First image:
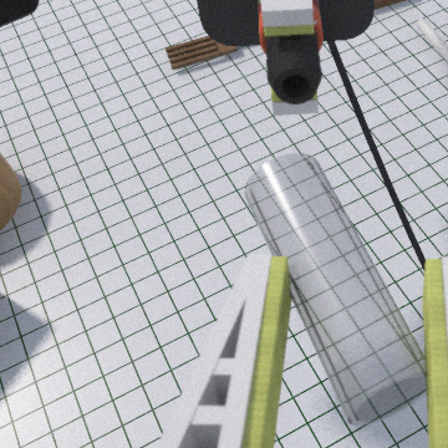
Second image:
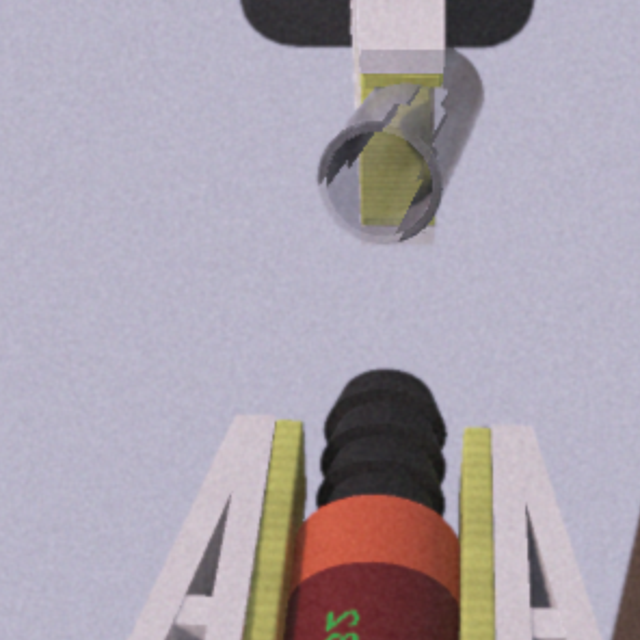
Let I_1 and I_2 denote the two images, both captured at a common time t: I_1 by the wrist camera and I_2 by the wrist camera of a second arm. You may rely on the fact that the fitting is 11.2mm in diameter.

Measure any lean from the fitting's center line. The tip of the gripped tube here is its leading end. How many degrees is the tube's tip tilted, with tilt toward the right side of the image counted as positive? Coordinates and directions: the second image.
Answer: -8.5°
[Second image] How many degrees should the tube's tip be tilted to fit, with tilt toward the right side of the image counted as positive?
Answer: 8.5°
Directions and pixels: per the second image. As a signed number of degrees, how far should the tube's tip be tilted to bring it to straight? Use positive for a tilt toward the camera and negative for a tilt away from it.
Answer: -18.0°
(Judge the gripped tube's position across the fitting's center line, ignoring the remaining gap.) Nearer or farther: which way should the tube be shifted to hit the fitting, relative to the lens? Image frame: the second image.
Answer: Farther
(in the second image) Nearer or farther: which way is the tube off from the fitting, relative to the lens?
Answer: Nearer
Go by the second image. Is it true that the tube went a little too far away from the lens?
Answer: No
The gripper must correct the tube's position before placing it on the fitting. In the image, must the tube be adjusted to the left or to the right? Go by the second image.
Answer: To the right
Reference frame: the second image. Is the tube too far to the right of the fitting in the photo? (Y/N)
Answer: N
